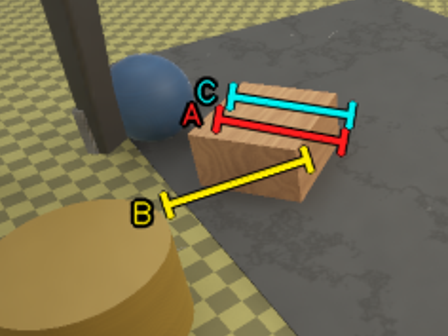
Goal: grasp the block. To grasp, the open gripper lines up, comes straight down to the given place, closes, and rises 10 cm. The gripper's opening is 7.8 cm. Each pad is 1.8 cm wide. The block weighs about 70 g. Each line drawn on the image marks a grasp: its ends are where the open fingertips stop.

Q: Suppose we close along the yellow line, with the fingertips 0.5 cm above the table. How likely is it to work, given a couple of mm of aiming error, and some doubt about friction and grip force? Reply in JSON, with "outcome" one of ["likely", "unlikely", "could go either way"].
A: {"outcome": "unlikely"}
